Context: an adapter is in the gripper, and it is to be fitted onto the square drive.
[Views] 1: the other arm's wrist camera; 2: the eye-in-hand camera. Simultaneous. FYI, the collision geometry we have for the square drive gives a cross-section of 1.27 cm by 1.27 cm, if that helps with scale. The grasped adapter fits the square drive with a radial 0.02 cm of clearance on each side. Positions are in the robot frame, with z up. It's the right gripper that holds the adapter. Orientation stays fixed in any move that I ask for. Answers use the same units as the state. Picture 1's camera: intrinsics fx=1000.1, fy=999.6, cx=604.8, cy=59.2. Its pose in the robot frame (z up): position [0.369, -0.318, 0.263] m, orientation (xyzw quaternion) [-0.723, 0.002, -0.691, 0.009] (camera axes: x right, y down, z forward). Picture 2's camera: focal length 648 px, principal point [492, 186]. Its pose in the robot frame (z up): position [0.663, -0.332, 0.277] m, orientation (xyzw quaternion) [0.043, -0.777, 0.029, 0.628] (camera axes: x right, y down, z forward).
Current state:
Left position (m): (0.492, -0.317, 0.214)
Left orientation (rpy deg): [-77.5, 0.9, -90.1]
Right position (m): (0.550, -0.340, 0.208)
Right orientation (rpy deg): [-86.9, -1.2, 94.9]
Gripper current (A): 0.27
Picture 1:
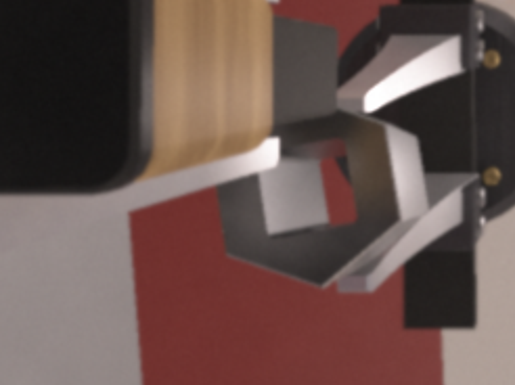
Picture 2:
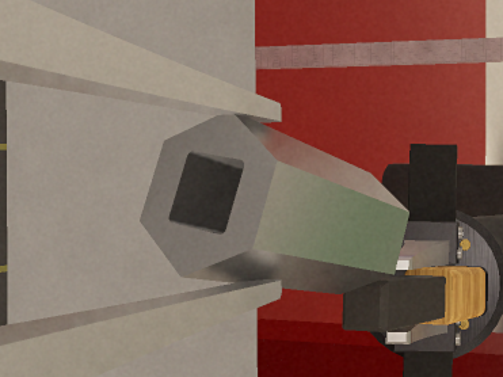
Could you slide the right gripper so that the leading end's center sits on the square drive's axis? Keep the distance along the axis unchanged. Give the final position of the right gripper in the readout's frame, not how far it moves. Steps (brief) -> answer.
Now at (0.550, -0.340, 0.208)
Move by (0.000, 0.018, 0.000)
x: 0.550 + 0.000 = 0.550
y: -0.340 + 0.018 = -0.322
z: 0.208 + 0.000 = 0.208
Final answer: (0.550, -0.322, 0.208)
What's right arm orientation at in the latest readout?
[-86.9, -1.2, 94.9]
